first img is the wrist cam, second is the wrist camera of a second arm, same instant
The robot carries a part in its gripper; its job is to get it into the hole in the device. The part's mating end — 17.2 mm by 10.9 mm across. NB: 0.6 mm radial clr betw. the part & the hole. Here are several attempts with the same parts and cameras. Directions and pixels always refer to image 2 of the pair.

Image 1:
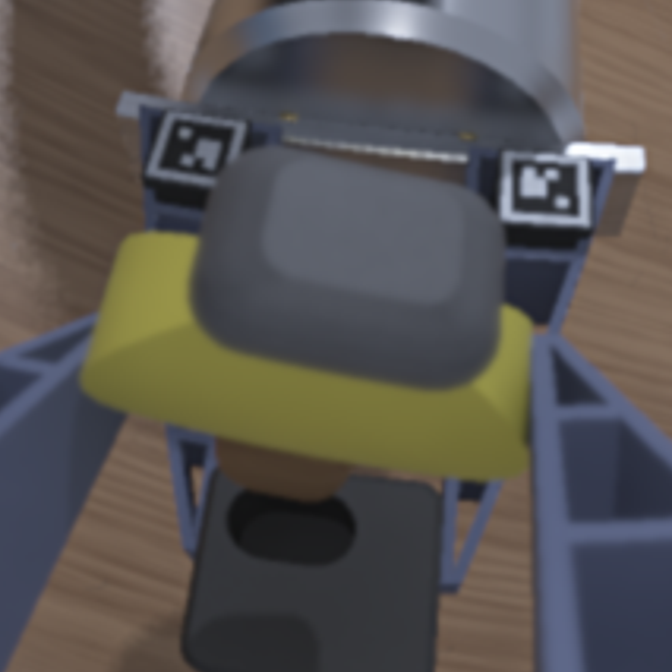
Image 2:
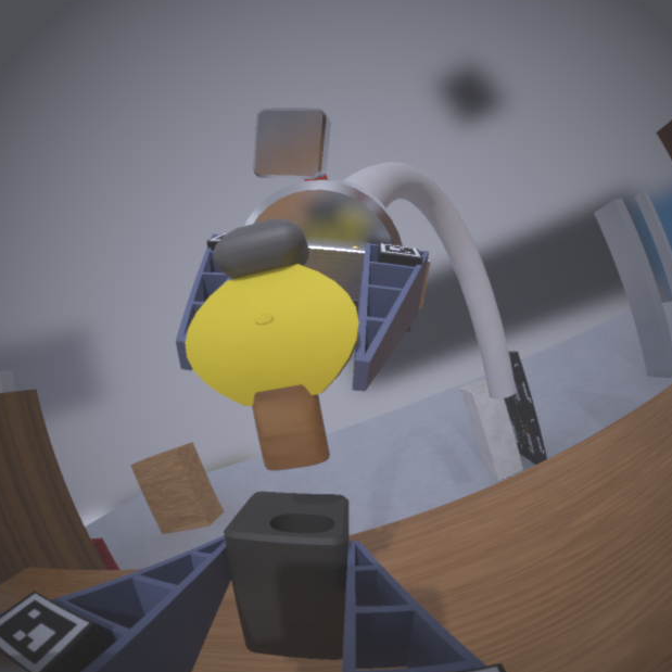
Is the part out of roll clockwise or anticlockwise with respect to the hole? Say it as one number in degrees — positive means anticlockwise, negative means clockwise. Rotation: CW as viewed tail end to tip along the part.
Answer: -1
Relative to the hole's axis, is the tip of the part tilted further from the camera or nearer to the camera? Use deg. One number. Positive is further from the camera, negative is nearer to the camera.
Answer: -3
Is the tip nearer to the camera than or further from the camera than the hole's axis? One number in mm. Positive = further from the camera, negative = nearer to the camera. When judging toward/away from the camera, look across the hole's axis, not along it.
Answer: -4.2
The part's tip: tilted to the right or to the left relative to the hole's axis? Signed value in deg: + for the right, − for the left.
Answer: +10
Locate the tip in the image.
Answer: [297, 462]
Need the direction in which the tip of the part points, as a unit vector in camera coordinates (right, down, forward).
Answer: [0.18, 0.98, -0.04]
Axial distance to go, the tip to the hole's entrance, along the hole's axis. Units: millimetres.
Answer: 19.4 mm

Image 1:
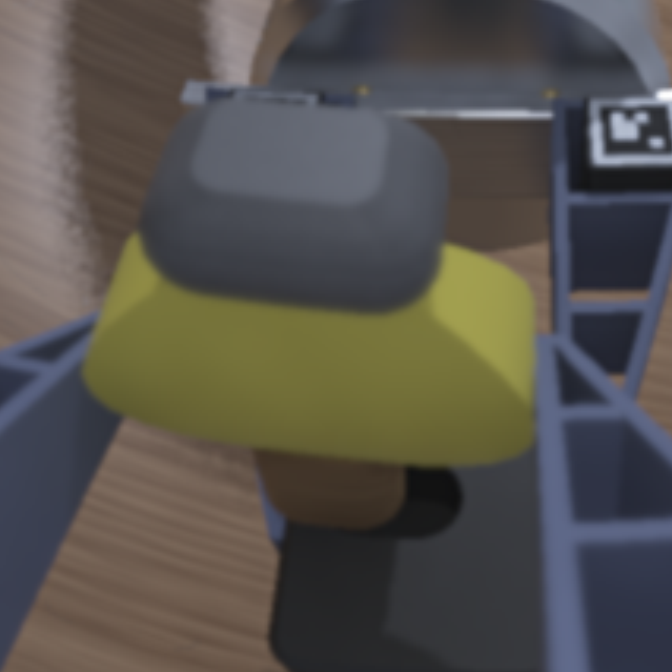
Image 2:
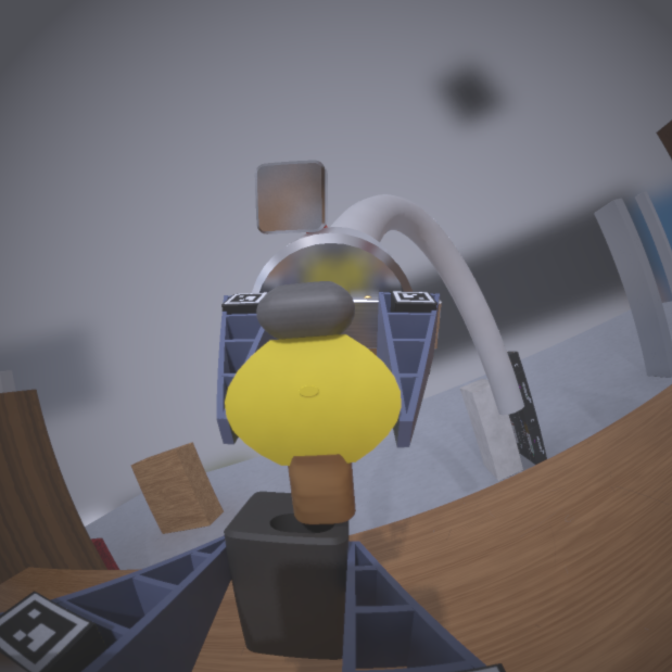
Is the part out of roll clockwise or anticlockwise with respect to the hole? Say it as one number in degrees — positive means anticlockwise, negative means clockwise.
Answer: 0
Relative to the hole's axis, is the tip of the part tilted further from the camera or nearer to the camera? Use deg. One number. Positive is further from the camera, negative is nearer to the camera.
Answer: +2
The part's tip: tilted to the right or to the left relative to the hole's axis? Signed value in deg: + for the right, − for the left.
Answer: +4
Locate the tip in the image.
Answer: [325, 515]
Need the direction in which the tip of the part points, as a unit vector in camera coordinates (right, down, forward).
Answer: [0.07, 1.00, 0.03]
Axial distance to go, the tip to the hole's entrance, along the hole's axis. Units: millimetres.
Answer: 2.4 mm

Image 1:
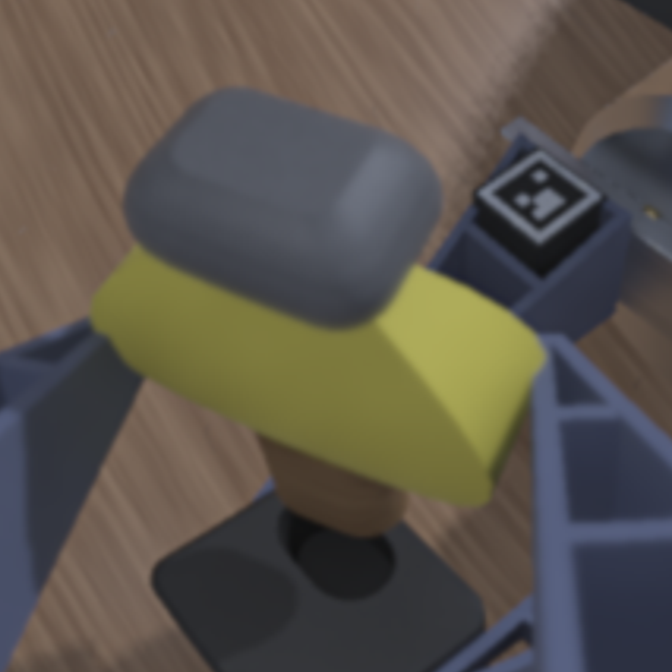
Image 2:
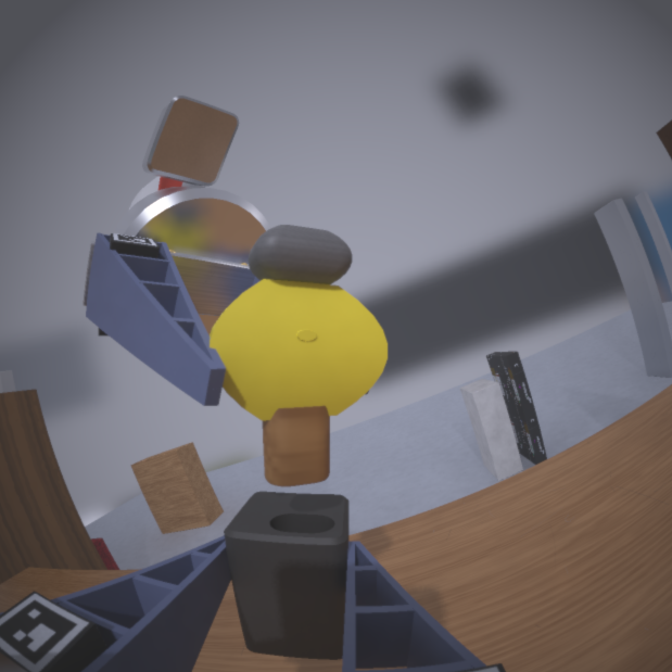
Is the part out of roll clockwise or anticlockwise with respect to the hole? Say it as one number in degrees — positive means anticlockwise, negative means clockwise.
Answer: +27
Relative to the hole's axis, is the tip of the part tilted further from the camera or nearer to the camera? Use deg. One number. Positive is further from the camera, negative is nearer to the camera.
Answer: +4
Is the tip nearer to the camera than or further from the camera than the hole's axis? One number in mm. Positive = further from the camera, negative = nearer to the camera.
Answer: -3.6
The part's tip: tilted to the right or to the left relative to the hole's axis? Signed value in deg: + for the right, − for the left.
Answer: 0
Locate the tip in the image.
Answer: [297, 477]
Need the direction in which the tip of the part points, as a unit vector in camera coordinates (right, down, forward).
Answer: [-0.02, 1.00, 0.04]
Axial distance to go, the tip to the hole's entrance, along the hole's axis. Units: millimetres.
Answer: 15.2 mm

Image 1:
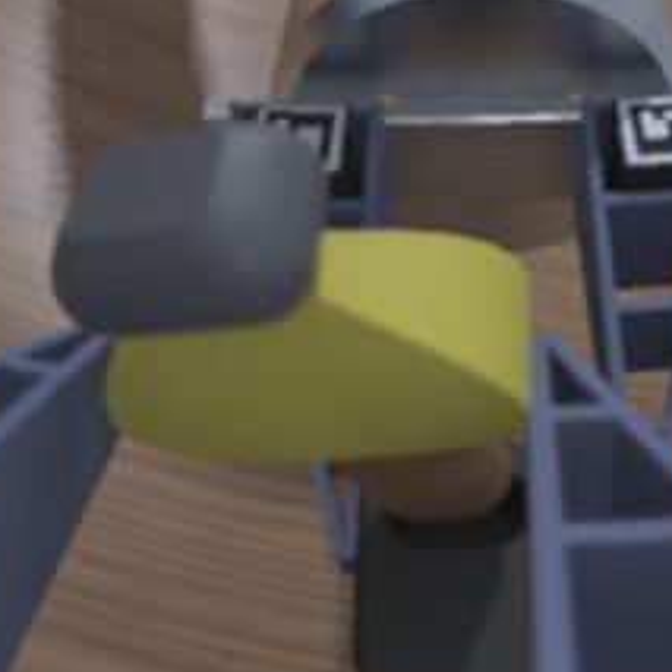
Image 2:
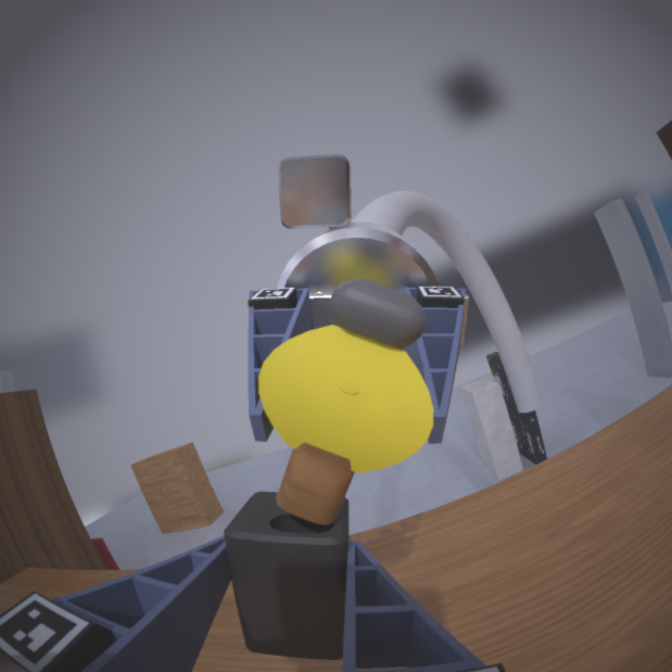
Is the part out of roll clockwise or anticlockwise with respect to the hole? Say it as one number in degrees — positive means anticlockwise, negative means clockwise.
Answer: -3
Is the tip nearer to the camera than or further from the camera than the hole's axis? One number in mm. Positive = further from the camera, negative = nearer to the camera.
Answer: -2.0
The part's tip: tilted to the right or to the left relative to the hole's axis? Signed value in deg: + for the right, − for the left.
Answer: -20
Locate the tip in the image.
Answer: [305, 510]
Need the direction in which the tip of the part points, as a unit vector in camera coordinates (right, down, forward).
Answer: [-0.35, 0.94, -0.02]
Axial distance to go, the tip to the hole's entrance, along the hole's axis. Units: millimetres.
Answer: 4.9 mm

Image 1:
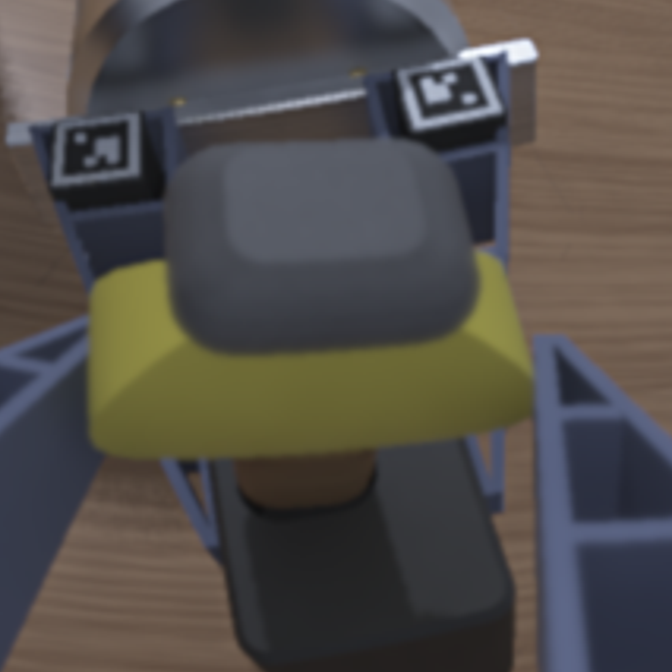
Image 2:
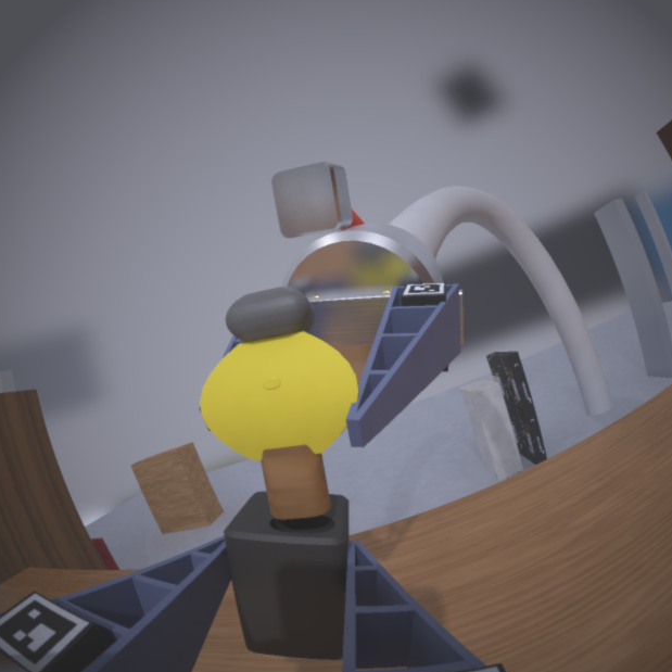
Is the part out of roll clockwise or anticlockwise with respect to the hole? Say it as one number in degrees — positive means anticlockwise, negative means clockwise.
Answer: -3
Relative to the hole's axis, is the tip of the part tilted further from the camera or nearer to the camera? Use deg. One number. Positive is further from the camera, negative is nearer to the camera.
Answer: -8
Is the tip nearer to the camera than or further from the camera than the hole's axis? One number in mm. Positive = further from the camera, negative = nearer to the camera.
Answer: +0.3
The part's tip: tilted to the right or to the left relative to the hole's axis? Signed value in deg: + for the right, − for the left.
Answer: +8
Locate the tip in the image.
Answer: [301, 512]
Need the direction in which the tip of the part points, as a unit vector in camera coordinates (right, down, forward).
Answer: [0.16, 0.98, -0.13]
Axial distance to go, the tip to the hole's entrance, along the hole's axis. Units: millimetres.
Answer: 3.3 mm

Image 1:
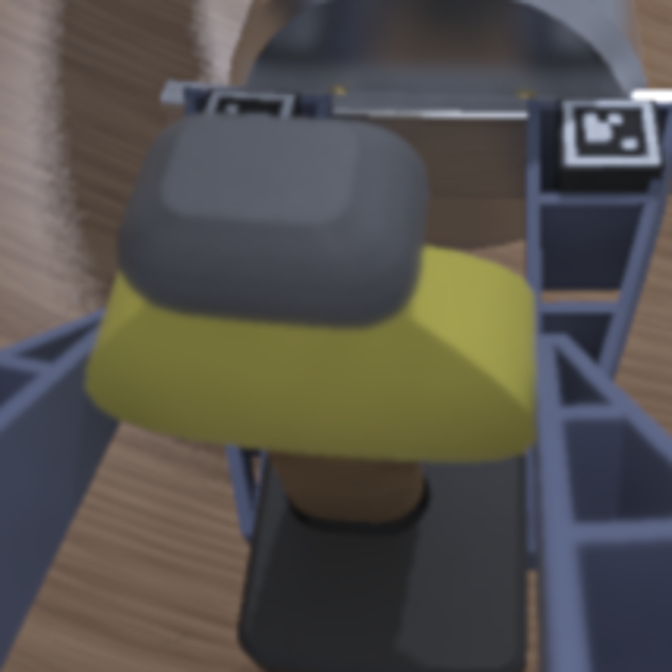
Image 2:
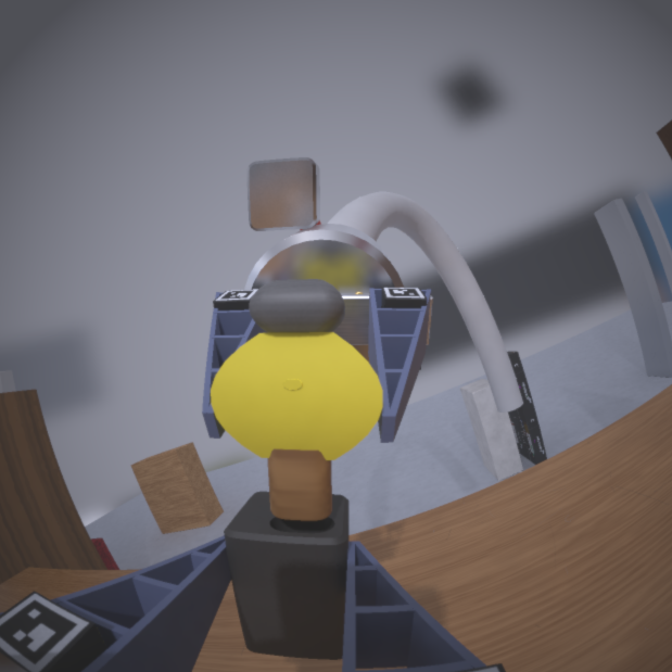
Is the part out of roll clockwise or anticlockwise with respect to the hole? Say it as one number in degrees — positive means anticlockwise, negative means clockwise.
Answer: 0
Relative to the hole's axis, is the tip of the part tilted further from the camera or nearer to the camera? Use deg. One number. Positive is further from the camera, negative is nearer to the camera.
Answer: 0
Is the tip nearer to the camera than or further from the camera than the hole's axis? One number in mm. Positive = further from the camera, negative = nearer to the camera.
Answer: 0.0
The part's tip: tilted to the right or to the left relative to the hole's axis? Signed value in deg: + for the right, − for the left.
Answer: 0
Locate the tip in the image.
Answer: [301, 512]
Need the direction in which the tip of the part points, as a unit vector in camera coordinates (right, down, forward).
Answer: [0.00, 1.00, -0.02]
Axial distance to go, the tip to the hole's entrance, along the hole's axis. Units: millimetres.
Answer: 3.5 mm
